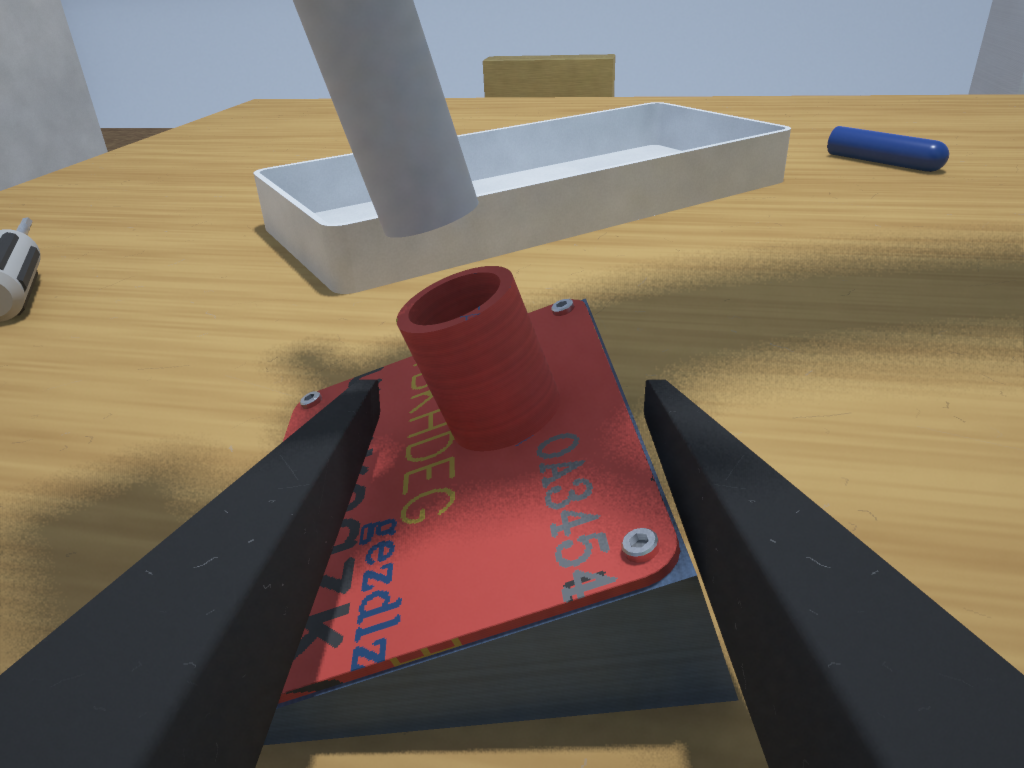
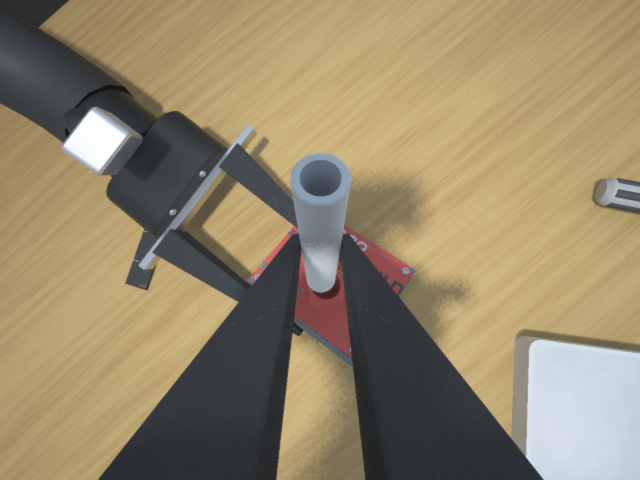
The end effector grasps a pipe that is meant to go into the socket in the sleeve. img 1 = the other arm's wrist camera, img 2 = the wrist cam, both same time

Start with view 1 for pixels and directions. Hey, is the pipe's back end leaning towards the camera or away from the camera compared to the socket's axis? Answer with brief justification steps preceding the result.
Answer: If it were straight, the pipe would be seen about 74° from end-on
It's seen about 76° from end-on
Its back end leans 76 - 74 = 2° away from the camera, so its tip points towards the camera
So: away
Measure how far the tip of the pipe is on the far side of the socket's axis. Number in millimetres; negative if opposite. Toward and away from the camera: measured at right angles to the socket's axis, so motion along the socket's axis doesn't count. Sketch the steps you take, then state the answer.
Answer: View 1: tip at (431, 217), socket at (453, 297)
View 2: tip at (320, 278), socket at (326, 285)
Let g be the gap along the axis, d the offset away from view 1's camera, and s the offset to the right in view 1
s ≈ 2.2 mm
In view 1 it looks 14.3 mm out along the axis: 0.93 g + 0.37 d = 14.3
In view 2 it looks -3.3 mm across the axis (right is positive): 0.91 d - 0.42 s = -3.3
Solving: g = 16.4 mm, d = -2.6 mm
So: -2.6
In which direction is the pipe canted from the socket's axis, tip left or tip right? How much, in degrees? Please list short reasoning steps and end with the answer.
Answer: Tip at (431, 217)
30 mm back along its center line: (366, 35)
If it were straight, that would be at (353, 40)
The difference has a component of 13.8 px right
At about 6.46 px/mm, that's 13.8 / 6.46 = 2.1 mm
Its back end leans asin(2.1 / 30) = 4° that way, so its tip points left
So: left, 4°
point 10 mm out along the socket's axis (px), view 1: (432, 250)
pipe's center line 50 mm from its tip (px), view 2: (320, 252)
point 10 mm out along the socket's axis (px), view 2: (326, 280)
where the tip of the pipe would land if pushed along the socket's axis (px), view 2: (320, 286)
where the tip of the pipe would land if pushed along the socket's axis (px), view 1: (466, 297)
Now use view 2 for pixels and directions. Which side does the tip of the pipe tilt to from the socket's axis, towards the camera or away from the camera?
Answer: away
